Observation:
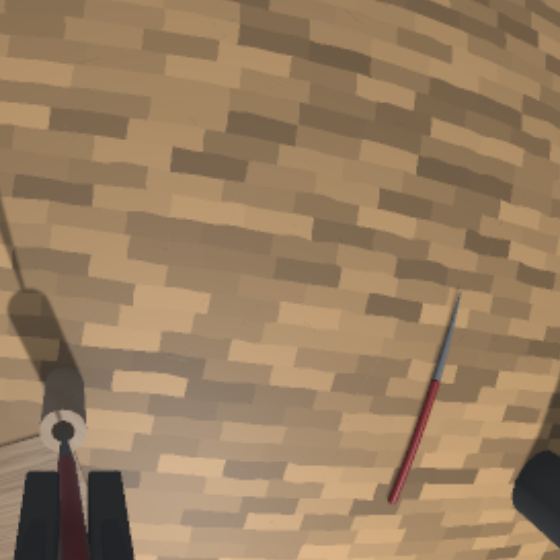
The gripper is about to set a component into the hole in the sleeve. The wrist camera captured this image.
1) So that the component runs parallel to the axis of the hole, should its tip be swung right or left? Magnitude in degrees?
Right, 2°
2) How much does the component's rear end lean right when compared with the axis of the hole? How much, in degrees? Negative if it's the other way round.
2
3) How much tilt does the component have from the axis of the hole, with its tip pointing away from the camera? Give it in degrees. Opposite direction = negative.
13
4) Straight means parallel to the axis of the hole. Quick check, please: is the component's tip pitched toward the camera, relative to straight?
No
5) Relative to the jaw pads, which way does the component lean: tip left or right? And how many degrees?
Left, 2°
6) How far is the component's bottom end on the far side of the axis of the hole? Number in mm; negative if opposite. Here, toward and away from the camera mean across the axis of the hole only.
-0.8
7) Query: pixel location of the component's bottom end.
(63, 429)
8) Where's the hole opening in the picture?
(63, 431)
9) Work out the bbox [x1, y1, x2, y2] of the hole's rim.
[51, 420, 74, 441]
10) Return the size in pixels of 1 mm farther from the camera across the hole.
2.4
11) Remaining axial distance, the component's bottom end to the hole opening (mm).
0.3 mm
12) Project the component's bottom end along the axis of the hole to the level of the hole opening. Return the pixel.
(63, 429)
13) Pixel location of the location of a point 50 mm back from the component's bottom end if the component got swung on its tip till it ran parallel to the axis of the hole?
(60, 498)
